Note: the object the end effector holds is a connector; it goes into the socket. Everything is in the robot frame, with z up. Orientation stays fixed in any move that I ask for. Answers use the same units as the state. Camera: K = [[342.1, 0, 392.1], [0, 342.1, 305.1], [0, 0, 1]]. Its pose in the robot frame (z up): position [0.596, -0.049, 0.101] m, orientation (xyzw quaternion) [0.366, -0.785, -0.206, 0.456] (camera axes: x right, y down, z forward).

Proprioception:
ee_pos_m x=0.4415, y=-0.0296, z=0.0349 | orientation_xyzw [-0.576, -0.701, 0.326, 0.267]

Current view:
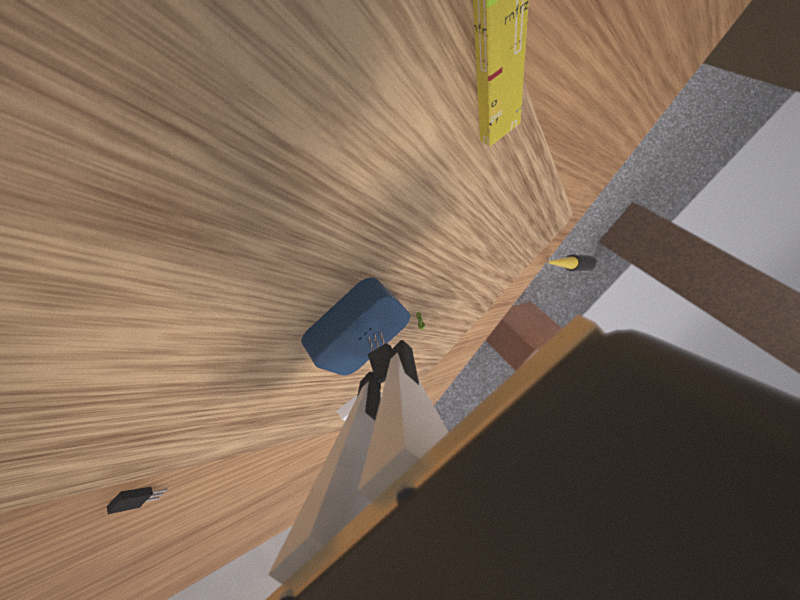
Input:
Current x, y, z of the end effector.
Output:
x=0.4415, y=-0.0296, z=0.0349
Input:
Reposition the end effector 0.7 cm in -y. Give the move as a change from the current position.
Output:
x=0.0000, y=-0.0070, z=0.0000
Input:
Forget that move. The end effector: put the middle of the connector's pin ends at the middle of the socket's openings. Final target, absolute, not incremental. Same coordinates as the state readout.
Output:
x=0.4423, y=-0.0265, z=0.0321
